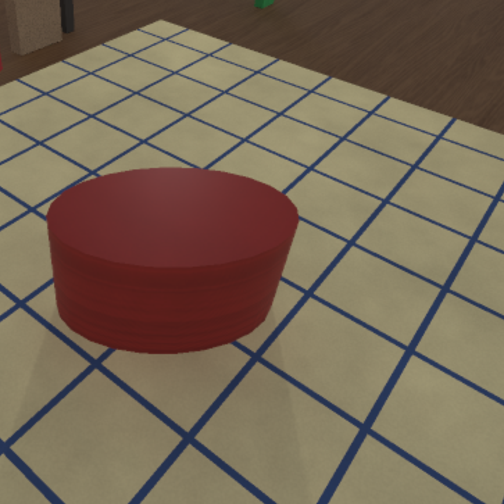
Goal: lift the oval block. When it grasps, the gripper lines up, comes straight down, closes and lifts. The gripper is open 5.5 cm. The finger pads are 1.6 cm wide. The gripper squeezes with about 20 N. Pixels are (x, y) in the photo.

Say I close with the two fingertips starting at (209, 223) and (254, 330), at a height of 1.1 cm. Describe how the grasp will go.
It's held firmly, and lifts cleanly.
